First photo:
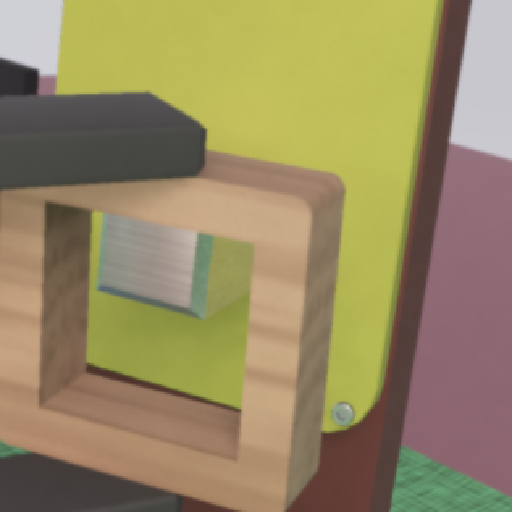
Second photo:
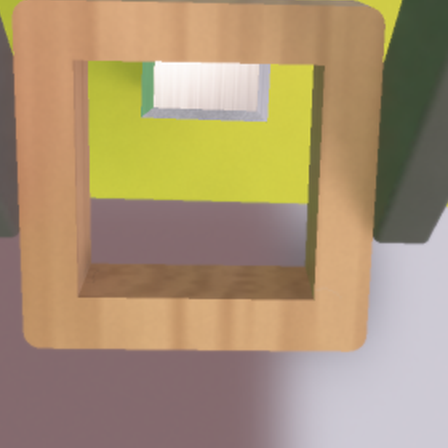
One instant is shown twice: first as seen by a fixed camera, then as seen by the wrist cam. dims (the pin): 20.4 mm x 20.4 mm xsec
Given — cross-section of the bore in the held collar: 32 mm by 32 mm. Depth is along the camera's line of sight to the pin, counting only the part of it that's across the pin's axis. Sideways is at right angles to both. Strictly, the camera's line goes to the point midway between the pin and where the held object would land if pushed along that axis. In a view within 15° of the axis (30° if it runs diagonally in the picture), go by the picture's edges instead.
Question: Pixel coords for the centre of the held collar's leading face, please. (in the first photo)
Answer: [183, 298]
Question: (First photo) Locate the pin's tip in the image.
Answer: [149, 248]
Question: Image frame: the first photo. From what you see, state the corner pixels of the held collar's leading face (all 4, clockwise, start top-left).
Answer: [52, 121], [347, 174], [317, 479], [43, 404]
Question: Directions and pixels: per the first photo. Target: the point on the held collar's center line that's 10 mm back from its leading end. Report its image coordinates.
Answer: [153, 320]
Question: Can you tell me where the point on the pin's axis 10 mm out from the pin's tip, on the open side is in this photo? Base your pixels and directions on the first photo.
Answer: [119, 263]
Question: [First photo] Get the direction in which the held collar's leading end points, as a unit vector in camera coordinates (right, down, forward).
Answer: [0.39, -0.23, 0.89]
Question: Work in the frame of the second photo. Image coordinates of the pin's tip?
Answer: [207, 57]
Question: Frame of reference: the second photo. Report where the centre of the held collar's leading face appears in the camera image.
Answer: [199, 160]
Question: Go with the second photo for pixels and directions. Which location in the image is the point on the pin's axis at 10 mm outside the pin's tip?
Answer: [210, 63]
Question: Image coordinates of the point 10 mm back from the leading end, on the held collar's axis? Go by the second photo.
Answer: [198, 177]
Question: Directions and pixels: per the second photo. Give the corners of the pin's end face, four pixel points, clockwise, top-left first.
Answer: [156, 1], [262, 6], [256, 111], [153, 107]
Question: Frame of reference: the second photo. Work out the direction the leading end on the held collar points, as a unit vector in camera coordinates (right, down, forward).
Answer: [-0.03, -0.25, 0.97]
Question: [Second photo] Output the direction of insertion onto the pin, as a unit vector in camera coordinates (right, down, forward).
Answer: [-0.08, -0.23, 0.97]
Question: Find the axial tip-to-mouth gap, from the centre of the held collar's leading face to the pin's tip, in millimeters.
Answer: 14.3
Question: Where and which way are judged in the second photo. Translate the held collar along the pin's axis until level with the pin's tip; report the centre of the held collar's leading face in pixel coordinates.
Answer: [196, 143]
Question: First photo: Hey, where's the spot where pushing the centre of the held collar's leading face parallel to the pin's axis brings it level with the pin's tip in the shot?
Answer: [224, 275]
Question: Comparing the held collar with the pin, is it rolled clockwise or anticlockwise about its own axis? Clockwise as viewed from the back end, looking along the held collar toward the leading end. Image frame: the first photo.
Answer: anticlockwise
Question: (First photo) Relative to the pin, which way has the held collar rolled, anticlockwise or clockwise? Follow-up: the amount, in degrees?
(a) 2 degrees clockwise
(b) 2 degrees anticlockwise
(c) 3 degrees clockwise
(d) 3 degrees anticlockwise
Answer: b
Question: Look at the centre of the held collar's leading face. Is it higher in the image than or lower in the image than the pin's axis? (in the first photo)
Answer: lower
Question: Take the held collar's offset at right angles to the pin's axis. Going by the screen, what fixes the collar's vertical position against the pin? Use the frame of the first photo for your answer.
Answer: Bring it higher
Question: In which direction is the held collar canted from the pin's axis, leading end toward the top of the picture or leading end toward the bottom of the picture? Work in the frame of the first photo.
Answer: up
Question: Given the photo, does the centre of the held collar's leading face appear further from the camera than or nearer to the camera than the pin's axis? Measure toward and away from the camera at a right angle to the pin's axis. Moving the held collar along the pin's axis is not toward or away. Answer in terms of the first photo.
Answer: nearer
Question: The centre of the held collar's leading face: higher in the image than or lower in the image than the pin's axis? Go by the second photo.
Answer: lower
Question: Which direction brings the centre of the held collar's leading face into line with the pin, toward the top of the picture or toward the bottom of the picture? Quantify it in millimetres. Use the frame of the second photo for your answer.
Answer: 13.6 mm up
